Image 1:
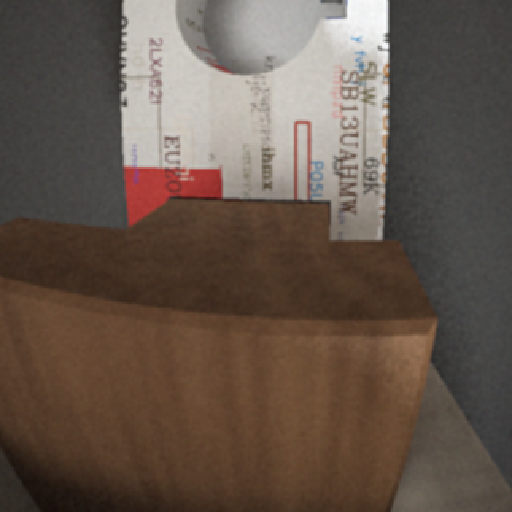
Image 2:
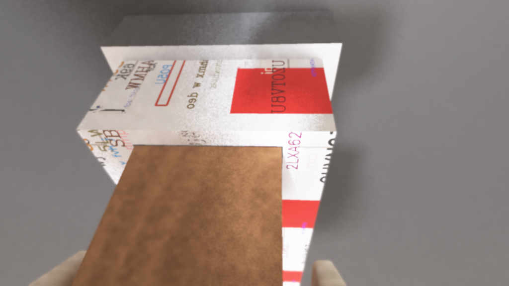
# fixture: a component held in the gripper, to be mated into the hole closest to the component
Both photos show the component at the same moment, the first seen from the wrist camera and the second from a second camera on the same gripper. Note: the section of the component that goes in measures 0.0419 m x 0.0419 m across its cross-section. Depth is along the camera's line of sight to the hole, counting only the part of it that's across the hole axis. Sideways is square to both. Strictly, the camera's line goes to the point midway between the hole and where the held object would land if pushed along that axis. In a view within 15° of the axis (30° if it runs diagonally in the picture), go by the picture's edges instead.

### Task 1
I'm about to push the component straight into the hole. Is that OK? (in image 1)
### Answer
Yes. It's lined up and straight, so push it straight in.
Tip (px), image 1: (249, 275)
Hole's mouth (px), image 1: (249, 274)
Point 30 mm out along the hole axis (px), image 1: (224, 333)
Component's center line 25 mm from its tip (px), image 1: (229, 322)
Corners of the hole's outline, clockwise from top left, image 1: (169, 195), (330, 200), (326, 341), (182, 331)
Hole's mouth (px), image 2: (217, 187)
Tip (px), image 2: (217, 187)
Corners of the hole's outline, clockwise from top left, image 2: (132, 144), (283, 146), (279, 218), (172, 215)
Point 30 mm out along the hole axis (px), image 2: (201, 283)
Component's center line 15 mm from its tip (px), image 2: (210, 229)
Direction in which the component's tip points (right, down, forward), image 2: [0.06, -0.74, 0.67]
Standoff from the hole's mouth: 0.2 mm
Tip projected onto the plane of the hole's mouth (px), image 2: (217, 186)
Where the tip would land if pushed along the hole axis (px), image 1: (249, 274)
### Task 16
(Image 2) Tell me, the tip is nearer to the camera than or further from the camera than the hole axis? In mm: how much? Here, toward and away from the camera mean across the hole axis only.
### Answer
0.2 mm nearer
